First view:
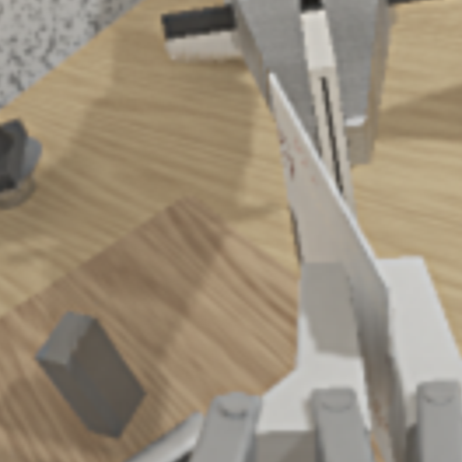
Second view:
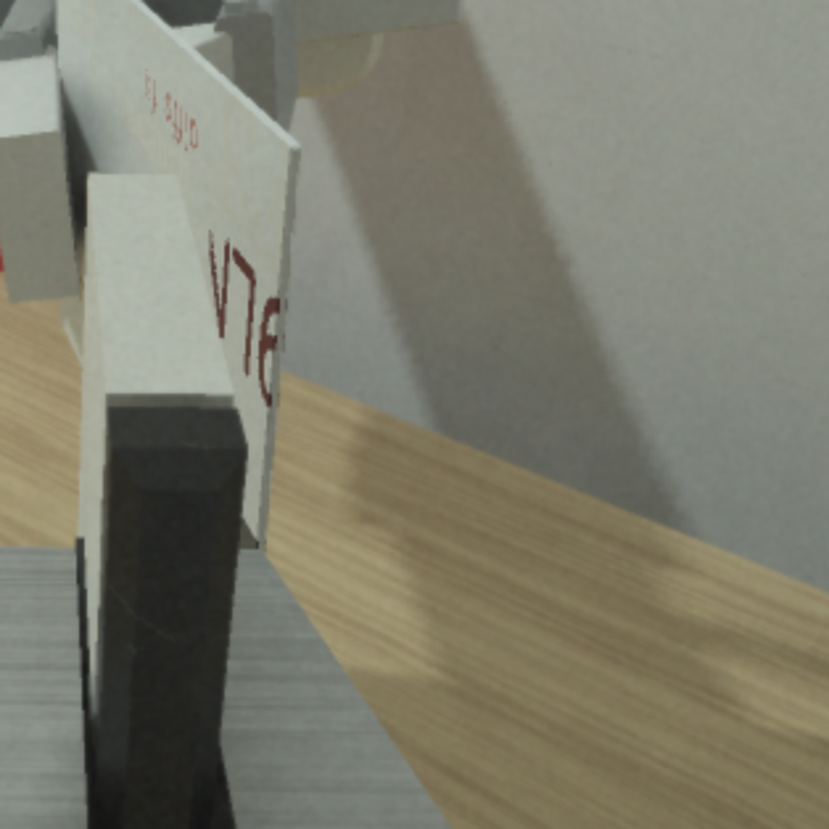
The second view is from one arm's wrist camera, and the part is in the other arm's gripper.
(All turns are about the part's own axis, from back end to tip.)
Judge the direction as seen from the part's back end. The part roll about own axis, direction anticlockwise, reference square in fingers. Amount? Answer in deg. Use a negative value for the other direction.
6.3
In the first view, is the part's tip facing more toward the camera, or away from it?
Away
